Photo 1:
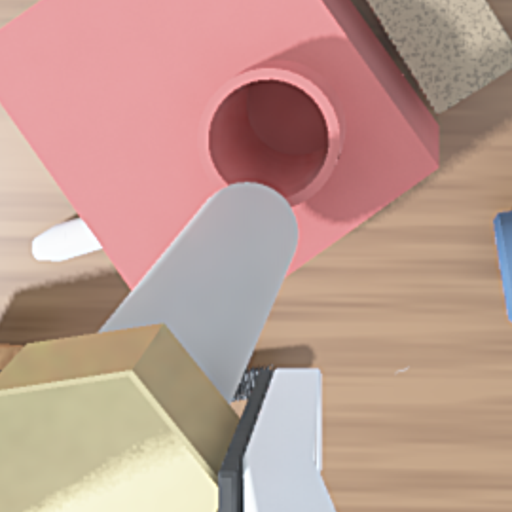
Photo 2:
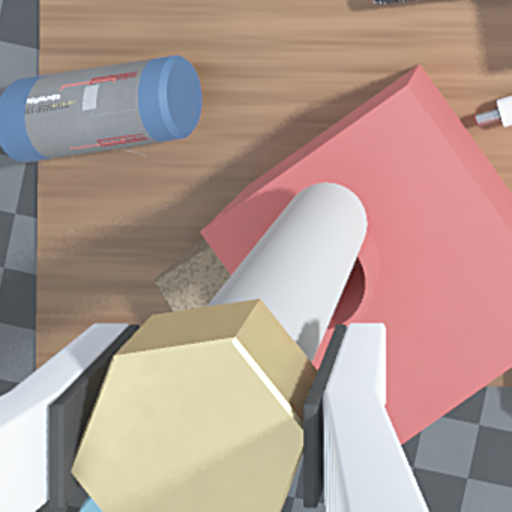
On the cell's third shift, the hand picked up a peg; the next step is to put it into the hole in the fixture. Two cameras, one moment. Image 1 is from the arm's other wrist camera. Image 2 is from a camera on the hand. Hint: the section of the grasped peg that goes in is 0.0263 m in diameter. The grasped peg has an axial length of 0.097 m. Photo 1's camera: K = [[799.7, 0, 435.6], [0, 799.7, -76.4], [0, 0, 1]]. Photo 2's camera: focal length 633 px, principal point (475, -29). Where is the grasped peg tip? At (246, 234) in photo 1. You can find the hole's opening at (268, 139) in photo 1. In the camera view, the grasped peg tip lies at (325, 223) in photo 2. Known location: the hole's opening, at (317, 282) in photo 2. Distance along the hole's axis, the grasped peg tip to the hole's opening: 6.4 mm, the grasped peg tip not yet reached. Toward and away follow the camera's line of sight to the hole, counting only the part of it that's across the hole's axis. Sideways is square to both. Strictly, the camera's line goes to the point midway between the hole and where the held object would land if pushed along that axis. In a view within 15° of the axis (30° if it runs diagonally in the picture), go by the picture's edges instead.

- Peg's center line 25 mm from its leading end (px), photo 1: (219, 277)
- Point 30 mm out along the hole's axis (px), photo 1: (240, 174)
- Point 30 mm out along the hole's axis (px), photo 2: (291, 336)
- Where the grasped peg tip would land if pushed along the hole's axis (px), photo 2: (330, 215)
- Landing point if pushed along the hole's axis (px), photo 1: (252, 225)

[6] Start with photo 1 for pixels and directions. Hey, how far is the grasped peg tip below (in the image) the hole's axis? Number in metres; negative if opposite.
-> 0.0222

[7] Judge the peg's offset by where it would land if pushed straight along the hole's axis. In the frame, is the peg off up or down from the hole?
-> down

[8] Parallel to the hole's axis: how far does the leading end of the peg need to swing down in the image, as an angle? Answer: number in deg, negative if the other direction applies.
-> 1
